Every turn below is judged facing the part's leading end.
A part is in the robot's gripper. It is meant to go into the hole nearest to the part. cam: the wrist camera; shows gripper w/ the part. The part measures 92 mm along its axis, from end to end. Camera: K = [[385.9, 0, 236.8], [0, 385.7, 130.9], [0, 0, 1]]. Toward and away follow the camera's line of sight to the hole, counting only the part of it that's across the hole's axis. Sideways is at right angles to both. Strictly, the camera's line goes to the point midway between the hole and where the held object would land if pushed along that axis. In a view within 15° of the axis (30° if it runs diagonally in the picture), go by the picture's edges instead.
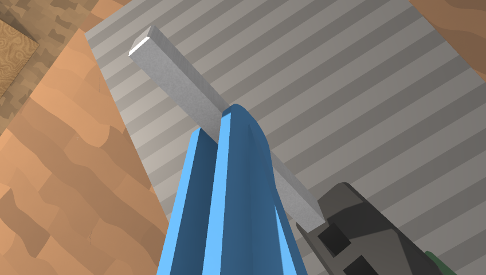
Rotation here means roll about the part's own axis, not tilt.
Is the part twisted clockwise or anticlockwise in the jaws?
clockwise

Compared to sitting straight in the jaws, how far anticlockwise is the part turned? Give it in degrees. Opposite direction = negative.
-6.2
